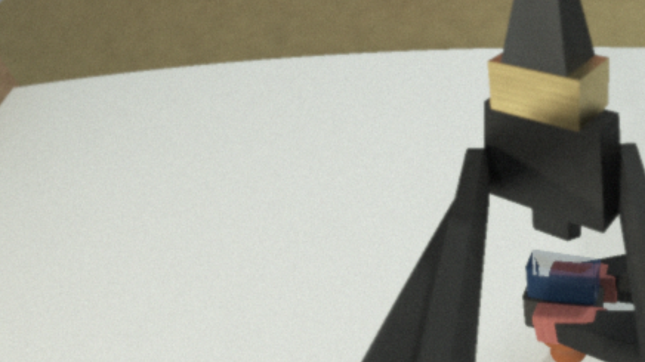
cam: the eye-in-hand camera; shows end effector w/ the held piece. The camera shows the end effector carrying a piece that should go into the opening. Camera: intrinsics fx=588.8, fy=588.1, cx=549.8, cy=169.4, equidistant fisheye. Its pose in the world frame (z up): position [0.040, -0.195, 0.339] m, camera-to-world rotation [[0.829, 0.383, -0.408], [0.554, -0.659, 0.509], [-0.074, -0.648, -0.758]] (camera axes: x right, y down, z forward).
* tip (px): [553, 231]
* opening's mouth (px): [563, 263]
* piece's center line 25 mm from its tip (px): [551, 154]
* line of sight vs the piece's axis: 50°
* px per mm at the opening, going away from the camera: 2.4
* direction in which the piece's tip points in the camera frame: [0.03, 0.83, 0.55]
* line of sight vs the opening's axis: 47°
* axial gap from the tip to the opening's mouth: 12 mm
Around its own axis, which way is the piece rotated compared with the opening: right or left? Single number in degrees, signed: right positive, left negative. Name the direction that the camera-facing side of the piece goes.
-17
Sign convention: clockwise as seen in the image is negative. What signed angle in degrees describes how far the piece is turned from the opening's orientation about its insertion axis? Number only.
-17
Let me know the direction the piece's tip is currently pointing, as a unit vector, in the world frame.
[0.11, -0.25, -0.96]
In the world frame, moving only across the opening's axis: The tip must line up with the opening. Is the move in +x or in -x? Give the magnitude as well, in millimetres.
2 mm +x
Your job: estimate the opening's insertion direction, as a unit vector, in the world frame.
[0.11, -0.25, -0.96]
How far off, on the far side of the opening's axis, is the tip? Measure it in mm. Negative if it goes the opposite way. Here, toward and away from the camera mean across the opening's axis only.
0
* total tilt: 0°
